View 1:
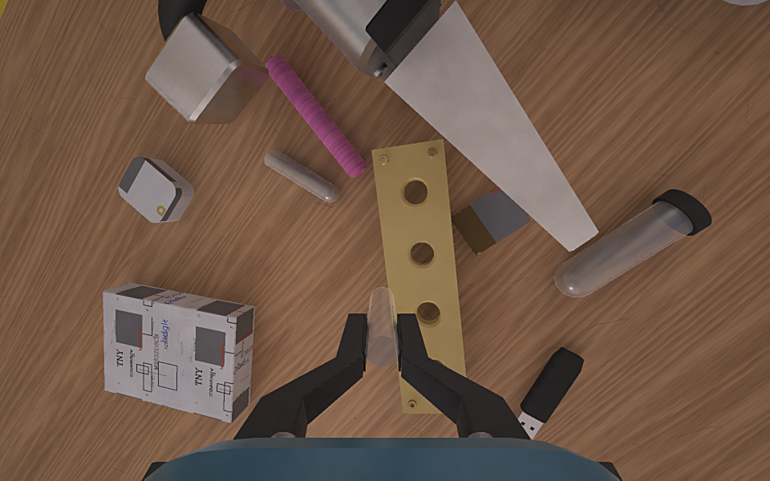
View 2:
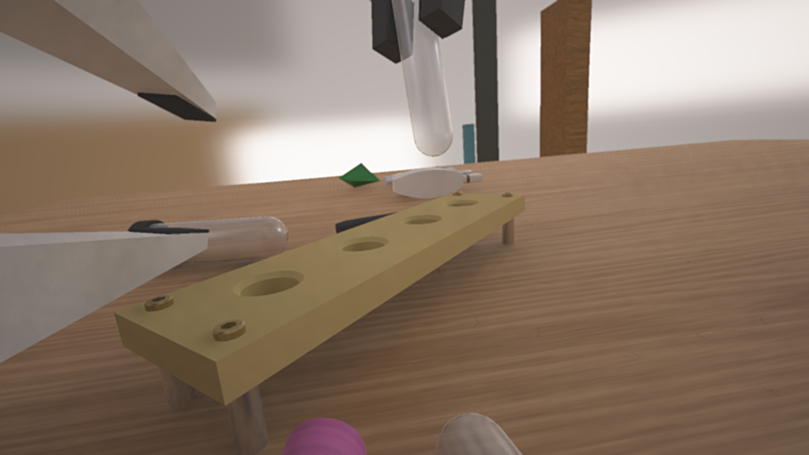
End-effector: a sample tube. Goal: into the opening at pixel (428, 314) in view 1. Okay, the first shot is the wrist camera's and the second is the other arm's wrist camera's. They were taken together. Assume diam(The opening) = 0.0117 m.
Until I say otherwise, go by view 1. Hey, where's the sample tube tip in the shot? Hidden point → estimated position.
[382, 294]
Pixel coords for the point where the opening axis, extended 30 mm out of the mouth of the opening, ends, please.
[424, 340]
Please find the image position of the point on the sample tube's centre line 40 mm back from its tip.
[382, 343]
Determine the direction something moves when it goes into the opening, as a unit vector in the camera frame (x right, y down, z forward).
[0.18, -0.13, 0.97]
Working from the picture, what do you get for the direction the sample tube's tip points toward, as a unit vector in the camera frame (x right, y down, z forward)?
[0.00, -0.21, 0.98]
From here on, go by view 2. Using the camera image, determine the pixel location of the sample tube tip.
[436, 155]
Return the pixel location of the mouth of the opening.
[421, 219]
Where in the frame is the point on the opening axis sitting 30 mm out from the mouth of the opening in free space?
[414, 126]
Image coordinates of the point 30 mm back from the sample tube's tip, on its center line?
[418, 38]
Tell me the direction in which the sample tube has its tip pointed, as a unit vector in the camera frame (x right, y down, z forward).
[0.16, 0.99, 0.05]
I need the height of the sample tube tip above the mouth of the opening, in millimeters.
21.8 mm
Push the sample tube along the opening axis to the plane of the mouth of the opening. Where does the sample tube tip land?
[440, 237]
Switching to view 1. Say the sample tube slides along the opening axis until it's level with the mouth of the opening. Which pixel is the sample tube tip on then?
[390, 281]
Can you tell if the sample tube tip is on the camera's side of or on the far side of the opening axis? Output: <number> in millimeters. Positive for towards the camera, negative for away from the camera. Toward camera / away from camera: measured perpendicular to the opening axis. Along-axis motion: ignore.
9.3
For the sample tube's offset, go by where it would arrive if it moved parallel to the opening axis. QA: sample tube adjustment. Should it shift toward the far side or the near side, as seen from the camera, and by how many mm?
Far side, 9.3 mm
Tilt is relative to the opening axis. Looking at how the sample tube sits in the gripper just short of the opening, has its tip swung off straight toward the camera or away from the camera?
Its tip has swung 1.5° toward the camera.
